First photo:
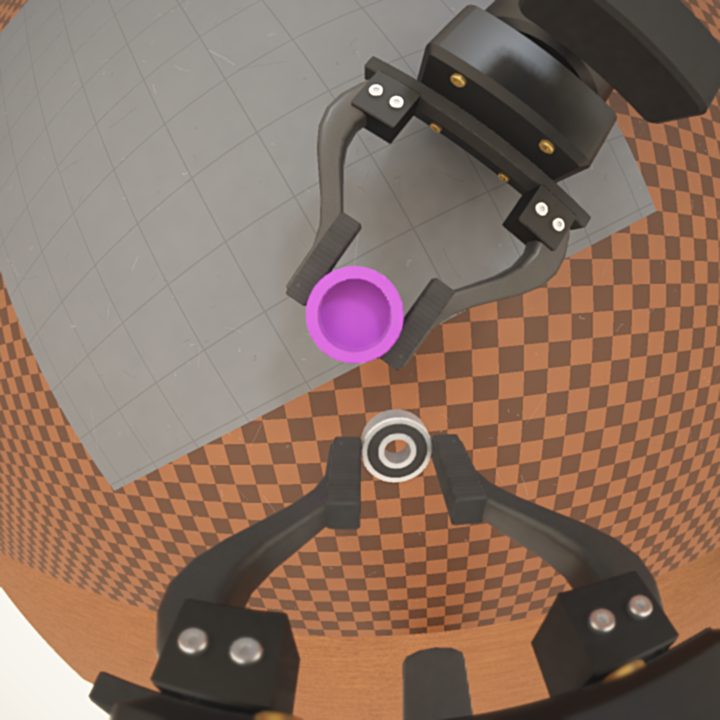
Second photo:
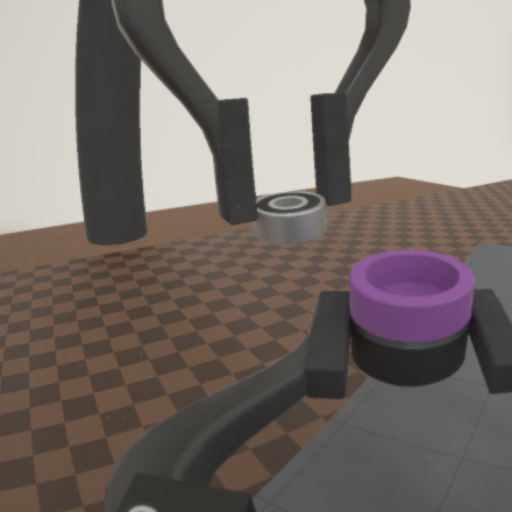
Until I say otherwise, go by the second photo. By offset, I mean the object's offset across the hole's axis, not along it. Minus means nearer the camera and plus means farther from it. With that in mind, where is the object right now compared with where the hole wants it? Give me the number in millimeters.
+27.7 mm

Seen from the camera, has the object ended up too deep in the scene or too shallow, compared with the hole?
Too deep

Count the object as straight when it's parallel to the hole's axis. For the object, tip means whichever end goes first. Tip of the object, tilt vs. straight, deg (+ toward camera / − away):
-2°

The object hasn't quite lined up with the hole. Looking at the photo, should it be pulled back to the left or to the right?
It should be pulled back to the right.
